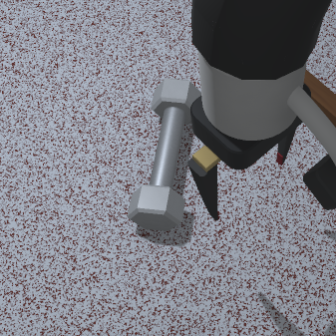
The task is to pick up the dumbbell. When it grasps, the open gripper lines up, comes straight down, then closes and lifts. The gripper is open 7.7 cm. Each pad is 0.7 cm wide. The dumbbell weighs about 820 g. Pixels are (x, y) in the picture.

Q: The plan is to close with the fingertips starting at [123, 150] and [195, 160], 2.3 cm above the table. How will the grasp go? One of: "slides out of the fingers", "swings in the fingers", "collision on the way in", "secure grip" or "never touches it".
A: secure grip
